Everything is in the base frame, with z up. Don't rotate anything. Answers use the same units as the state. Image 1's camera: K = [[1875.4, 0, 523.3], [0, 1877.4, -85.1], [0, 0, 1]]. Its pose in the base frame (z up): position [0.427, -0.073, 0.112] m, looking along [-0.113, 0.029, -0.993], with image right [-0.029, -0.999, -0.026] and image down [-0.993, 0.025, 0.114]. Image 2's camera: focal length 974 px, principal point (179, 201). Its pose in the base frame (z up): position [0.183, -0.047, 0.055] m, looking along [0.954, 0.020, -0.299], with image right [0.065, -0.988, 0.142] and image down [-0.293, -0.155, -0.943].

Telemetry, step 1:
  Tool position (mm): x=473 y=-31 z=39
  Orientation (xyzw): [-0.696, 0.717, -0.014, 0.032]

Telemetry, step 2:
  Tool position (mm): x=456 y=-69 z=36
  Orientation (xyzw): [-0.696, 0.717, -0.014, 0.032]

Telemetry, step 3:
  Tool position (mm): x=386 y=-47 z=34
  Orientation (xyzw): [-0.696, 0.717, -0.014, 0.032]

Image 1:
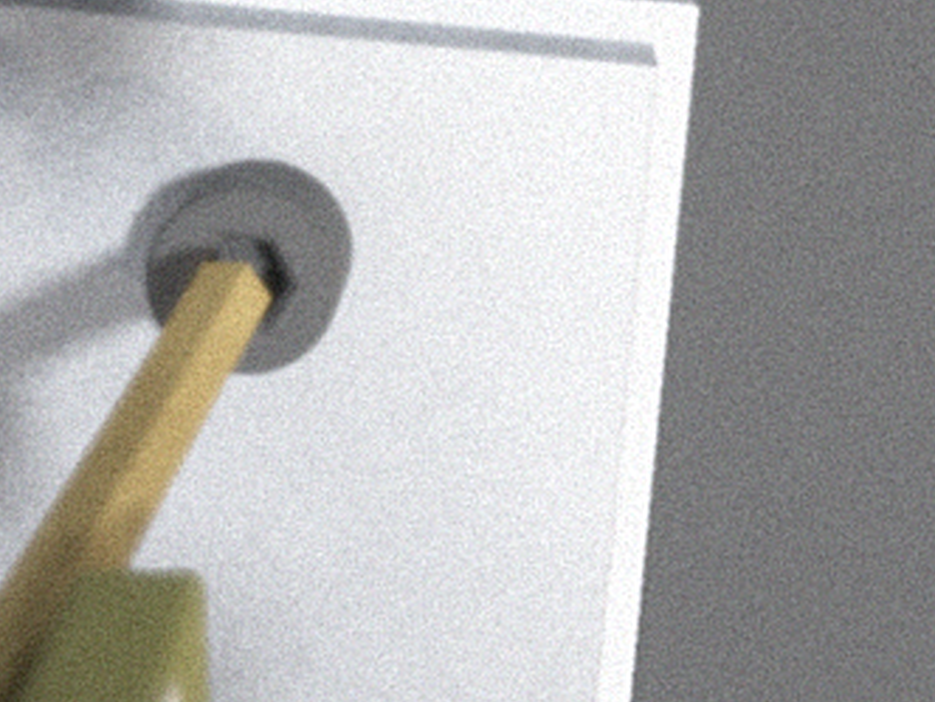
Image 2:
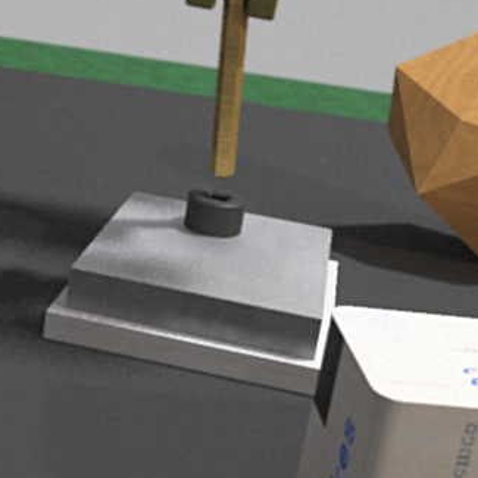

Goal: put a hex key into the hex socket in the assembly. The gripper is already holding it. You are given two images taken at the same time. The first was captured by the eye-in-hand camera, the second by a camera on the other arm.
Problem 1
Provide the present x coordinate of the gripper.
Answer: 386
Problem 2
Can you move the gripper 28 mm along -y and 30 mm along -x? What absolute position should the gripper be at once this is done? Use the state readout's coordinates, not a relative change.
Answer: x=356 y=-75 z=34
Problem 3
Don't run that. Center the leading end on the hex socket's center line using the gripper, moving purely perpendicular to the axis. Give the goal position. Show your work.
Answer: Now at x=386 y=-47 z=34
Move by x=-1 y=0 z=0
x: 386 - 1 = 385
y: -47 + 0 = -47
z: 34 + 0 = 34
=> x=385 y=-47 z=34
